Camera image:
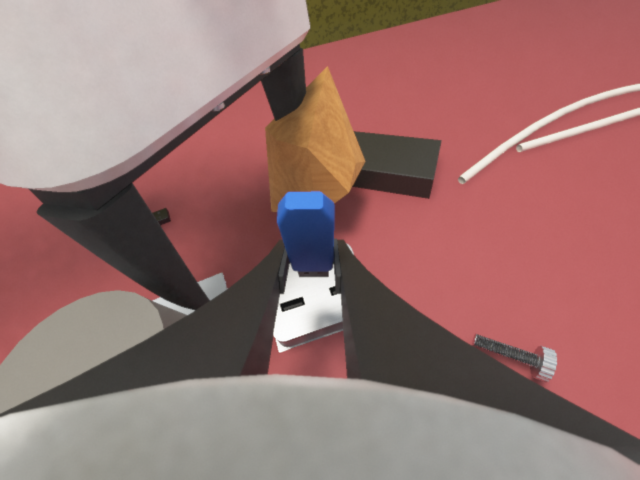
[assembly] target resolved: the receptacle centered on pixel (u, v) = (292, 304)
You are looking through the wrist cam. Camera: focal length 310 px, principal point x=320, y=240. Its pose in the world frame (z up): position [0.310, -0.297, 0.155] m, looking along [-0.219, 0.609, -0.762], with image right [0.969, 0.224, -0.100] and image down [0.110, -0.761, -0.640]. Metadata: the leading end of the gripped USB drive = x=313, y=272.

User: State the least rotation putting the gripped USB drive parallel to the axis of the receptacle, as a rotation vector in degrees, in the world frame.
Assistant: [-6, -3, 0]
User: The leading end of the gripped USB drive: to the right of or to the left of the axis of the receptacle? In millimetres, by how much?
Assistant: right, 12.9 mm
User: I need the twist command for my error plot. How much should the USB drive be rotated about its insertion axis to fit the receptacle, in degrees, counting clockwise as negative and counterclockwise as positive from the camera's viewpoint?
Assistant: 18°
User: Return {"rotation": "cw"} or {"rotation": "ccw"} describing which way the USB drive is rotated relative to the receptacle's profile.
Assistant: {"rotation": "cw"}
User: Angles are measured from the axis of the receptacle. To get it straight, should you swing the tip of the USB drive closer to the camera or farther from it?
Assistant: closer
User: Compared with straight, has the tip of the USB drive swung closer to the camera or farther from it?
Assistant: farther
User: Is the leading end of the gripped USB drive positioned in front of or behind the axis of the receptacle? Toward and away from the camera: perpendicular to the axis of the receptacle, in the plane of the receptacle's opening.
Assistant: in front
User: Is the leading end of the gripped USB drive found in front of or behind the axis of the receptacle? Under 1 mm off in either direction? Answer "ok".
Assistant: in front
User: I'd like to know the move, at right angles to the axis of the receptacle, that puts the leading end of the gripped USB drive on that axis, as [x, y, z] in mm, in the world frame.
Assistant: [-13.3, -2.6, 0.7]
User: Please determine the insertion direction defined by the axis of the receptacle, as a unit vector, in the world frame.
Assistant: [-0.08, 0.13, -0.99]
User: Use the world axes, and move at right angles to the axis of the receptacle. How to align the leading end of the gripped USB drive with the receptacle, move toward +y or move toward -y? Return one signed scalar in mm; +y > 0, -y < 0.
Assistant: -2.6
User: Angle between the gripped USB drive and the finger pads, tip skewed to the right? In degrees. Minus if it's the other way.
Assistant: 2
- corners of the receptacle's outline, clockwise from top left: x=279, y=303, x=303, y=295, x=305, y=304, x=281, y=312
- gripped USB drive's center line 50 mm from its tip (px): x=305, y=207
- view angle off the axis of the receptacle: 22°
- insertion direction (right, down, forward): [0.05, 0.52, 0.85]
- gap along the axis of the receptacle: 37.2 mm
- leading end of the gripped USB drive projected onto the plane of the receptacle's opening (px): x=319, y=304
